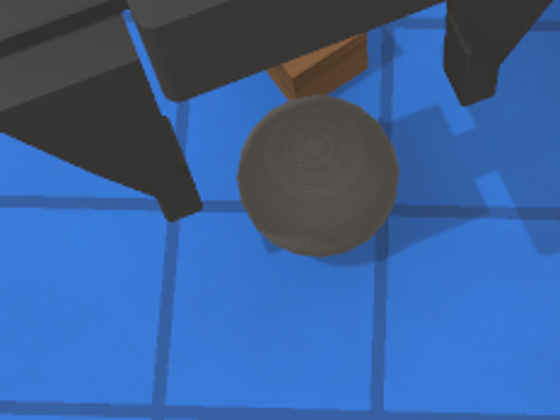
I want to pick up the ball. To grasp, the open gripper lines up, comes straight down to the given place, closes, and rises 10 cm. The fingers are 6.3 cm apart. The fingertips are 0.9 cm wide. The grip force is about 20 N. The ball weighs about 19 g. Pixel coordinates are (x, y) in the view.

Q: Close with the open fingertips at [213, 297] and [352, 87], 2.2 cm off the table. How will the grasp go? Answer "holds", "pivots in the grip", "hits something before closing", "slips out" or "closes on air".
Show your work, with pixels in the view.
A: Way in: clear.
The fingers overlap it by 1.7 cm from their tips.
Width at the pads: 3.8 cm
Once gripped, the pads press on it about 10° from head-on.
Weight: about 19 g
Center of mass: [318, 176], 0.4 cm horizontally from the middle of where it's gripped
The pads can hold that.
Answer: holds
